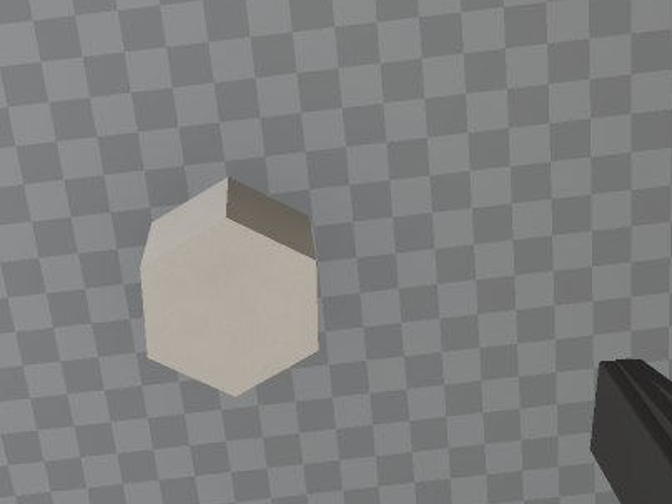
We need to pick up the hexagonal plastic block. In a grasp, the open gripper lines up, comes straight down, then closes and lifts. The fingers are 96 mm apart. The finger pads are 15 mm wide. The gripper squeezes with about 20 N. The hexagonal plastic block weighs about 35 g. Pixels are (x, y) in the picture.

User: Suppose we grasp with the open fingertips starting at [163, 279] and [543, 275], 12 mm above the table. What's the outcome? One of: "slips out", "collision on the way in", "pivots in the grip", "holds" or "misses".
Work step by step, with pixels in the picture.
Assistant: Way in: a finger hits the hexagonal plastic block at [154, 282].
Answer: collision on the way in
